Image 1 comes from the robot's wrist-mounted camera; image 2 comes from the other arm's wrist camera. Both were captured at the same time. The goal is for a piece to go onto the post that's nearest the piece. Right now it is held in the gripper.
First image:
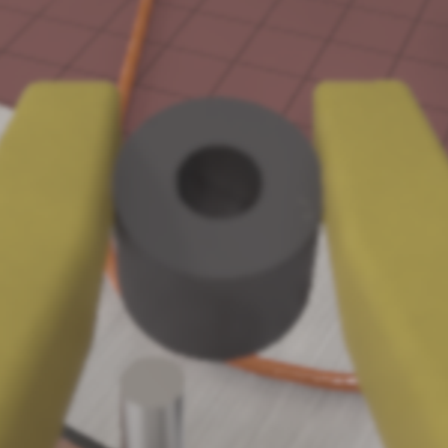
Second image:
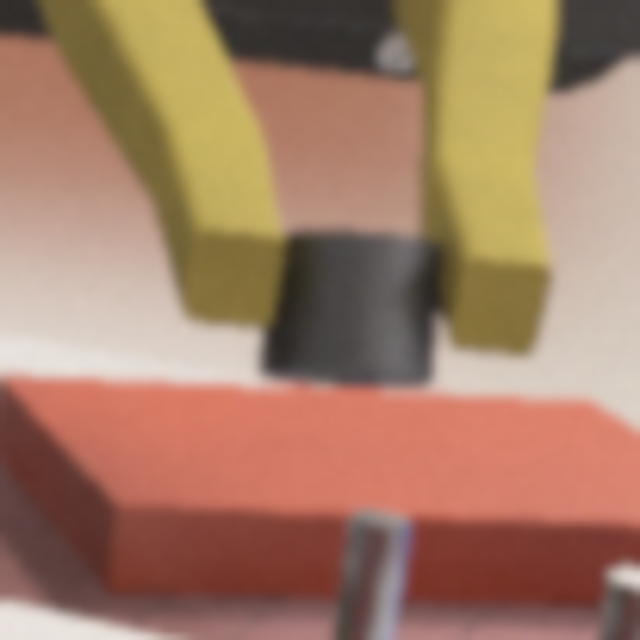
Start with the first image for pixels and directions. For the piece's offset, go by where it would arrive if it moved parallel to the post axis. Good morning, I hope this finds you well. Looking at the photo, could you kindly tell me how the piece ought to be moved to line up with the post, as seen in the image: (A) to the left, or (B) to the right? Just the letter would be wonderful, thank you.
A

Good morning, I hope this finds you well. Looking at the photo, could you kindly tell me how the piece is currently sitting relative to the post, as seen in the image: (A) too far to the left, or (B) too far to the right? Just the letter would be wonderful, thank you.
B

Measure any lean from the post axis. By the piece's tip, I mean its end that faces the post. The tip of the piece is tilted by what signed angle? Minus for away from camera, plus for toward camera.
-17°
